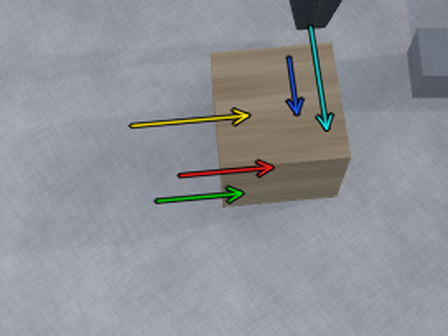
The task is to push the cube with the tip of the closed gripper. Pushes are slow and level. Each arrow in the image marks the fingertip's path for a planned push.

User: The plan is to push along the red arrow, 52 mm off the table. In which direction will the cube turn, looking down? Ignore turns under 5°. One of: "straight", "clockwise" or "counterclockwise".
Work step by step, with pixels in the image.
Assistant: The push goes from (179, 175) to (271, 167).
In the image, it goes mostly right.
The center of mass is at (275, 127). Projected to the push's height, it's at (277, 112).
The push's line passes below the center of mass.
Pushing right, below the center of mass, turns it counterclockwise.
Answer: counterclockwise
